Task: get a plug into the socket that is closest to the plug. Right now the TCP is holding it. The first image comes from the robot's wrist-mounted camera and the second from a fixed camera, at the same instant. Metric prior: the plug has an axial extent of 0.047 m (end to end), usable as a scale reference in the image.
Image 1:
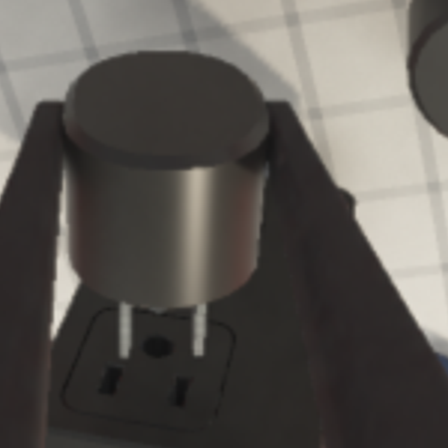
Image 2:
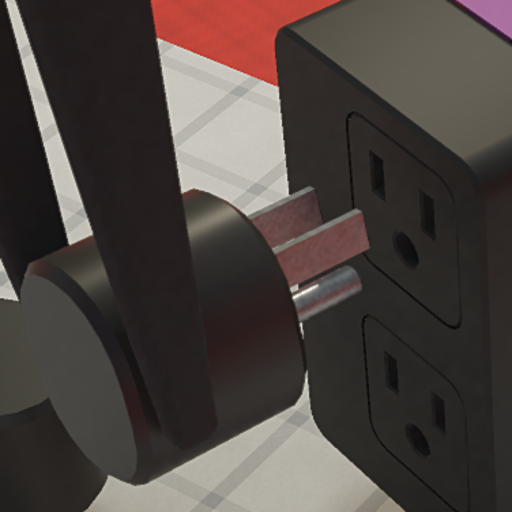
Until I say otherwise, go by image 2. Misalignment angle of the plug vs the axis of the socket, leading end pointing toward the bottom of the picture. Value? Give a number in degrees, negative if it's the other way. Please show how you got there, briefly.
Leading end at [347, 245]
30 mm back along its center line: [181, 327]
If it were straight, that would be at [181, 330]
The difference has a component of 3.1 px toward the top of the picture
At about 6.82 px/mm, that's 3.1 / 6.82 = 0.5 mm
Its tail end leans asin(0.5 / 30) = 1° that way, so its leading end points toward the bottom of the picture
Answer: 1
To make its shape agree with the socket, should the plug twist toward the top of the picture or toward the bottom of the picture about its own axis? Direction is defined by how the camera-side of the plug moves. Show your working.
Across its leading end, its midline runs from [337, 198] to [357, 291]
Matched to the socket, that would run from [345, 203] to [350, 285]
So it's rolled about 14° toward the top of the picture
Answer: Down
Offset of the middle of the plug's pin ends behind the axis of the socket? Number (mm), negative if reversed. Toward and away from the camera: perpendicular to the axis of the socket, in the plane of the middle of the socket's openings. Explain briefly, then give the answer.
Image 2: leading end at [347, 245], socket at [403, 221]
Image 1: leading end at [159, 326], socket at [151, 366]
Let g be the gap along the axis, d the offset away from image 2's camera, and s the offset downward in image 2
s ≈ -0.7 mm
In image 2 it looks 9.2 mm out along the axis: 0.9 g + 0.44 d = 9.2
In image 1 it looks 1.4 mm across the axis (right is positive): 0.84 d - 0.55 s = 1.4
Solving: g = 9.6 mm, d = 1.2 mm
Answer: 1.2
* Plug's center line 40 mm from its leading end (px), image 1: [164, 138]
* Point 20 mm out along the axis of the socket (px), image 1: [153, 282]
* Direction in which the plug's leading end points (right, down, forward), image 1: [0.00, 0.90, 0.44]
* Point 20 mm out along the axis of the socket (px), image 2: [297, 276]
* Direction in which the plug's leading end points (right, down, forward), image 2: [0.75, -0.39, 0.54]
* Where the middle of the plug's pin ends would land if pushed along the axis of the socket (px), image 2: [398, 218]
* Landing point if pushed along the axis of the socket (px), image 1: [158, 365]
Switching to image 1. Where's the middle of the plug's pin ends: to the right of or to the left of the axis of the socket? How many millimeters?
Right, 1.4 mm
